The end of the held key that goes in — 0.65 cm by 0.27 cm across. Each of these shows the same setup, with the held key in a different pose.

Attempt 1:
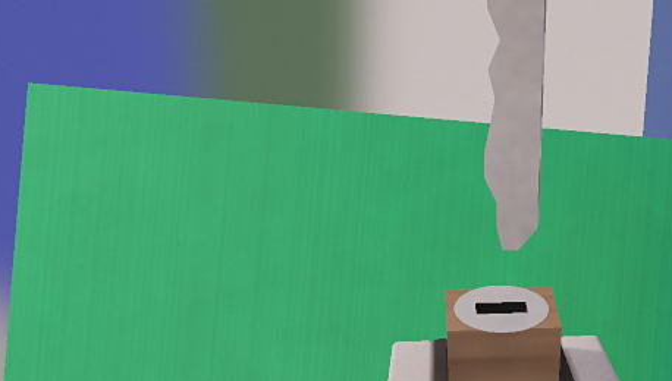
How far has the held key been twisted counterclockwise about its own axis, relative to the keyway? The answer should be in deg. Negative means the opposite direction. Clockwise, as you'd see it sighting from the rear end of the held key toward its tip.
-12
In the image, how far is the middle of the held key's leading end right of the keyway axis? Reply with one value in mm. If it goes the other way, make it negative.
1.2
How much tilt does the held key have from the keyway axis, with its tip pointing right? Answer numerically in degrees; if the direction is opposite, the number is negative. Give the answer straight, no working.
0
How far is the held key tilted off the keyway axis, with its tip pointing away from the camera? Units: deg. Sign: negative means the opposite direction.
0

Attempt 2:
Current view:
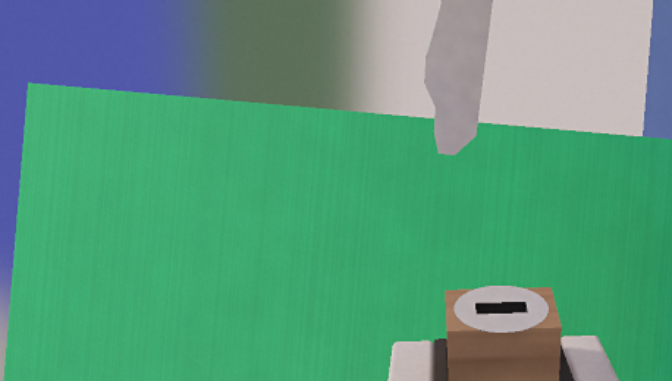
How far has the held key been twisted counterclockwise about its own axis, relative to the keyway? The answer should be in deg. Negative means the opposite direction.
-1
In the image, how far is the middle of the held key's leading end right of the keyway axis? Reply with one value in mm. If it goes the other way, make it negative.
-6.7
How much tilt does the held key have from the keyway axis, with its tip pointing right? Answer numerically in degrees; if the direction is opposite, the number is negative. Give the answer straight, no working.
-6
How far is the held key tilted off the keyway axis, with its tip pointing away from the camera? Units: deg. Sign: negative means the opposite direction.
17

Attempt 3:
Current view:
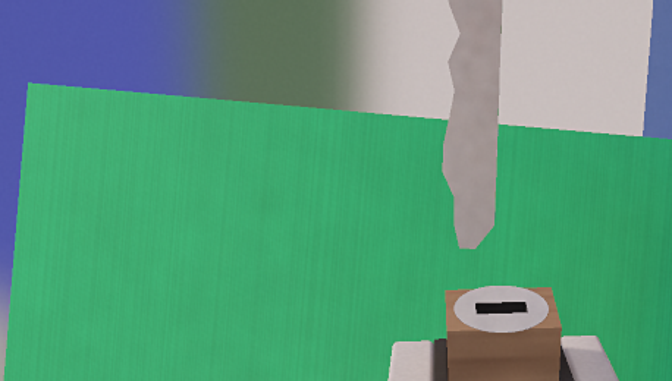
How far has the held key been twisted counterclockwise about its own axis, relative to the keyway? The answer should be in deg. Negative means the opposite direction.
-5
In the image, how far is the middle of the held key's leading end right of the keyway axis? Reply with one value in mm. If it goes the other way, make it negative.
-4.3
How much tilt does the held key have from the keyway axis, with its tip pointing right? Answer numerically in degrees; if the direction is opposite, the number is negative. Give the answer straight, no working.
-2
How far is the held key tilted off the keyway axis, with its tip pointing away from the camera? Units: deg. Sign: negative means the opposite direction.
-15

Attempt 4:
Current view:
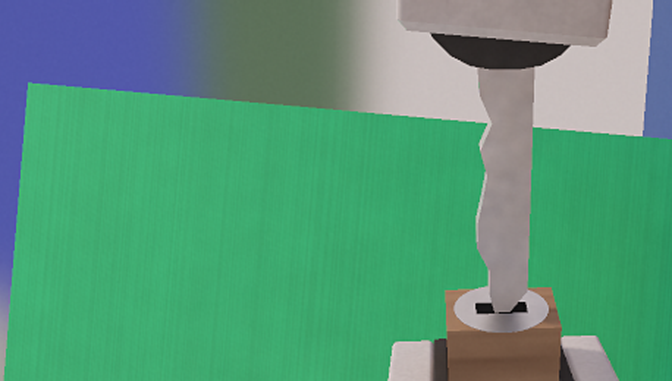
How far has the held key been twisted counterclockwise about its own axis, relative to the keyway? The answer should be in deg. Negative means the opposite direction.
0
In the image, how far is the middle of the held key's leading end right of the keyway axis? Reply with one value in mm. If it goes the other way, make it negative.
0.0
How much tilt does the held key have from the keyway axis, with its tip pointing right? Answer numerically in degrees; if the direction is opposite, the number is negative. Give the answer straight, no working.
0
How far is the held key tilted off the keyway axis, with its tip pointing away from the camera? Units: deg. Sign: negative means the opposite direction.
0

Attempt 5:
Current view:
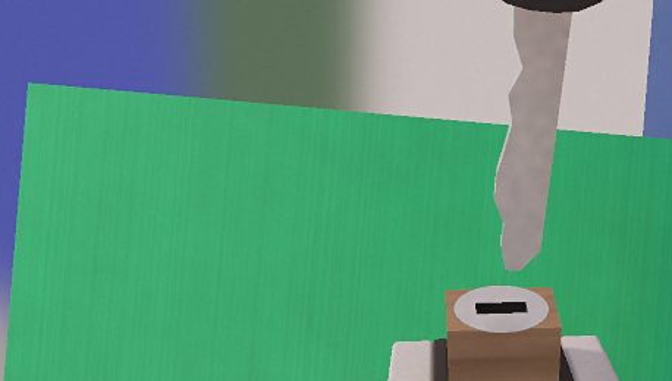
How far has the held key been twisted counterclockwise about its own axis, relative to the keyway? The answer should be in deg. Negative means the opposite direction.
-3
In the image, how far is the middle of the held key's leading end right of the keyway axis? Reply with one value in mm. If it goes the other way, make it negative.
1.3
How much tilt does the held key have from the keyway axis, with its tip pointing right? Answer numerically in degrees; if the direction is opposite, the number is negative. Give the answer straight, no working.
-5
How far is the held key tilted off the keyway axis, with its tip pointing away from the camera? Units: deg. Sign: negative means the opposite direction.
-2

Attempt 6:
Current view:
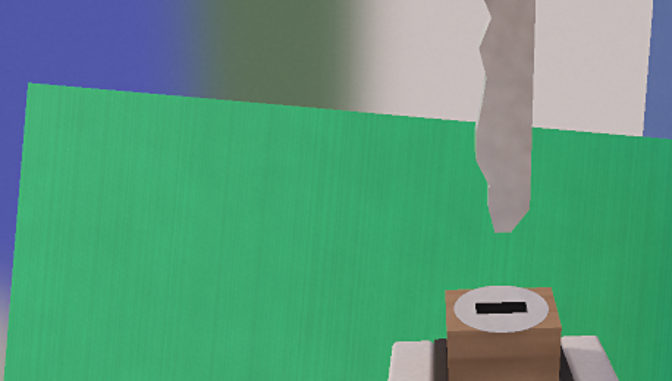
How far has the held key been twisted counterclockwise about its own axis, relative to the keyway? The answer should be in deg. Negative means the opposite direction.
0
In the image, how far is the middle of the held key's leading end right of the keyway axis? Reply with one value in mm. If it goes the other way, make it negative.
0.0
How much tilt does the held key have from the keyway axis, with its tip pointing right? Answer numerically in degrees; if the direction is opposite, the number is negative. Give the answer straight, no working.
0
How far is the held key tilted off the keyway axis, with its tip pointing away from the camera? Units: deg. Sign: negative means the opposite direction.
0

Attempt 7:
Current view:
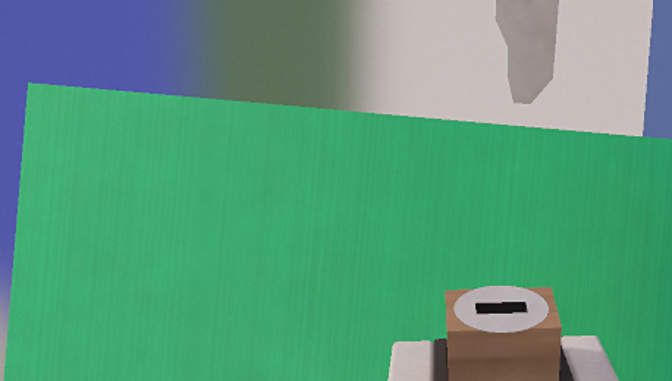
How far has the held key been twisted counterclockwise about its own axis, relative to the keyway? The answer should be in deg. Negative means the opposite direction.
-3
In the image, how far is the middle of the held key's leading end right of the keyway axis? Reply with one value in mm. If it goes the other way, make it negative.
2.1
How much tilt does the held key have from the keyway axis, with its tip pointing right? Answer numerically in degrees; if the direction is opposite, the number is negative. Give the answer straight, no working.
-1
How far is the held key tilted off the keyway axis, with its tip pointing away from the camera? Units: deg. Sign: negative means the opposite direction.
11

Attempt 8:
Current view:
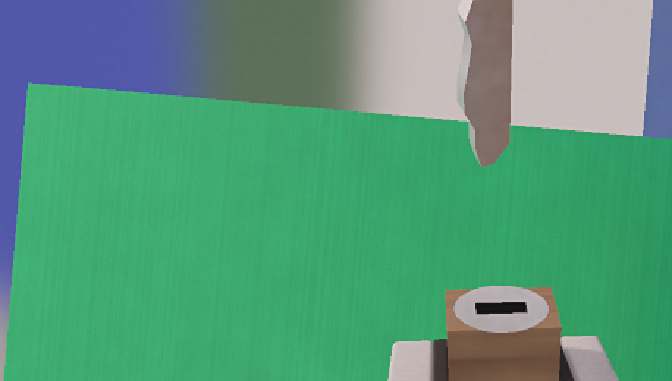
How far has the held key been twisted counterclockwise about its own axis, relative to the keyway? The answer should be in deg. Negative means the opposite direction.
17
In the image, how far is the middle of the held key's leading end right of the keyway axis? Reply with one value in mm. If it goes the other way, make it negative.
-2.4
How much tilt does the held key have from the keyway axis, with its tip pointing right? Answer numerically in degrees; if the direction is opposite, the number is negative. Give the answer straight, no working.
0
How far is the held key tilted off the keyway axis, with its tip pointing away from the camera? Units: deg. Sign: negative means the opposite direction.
19
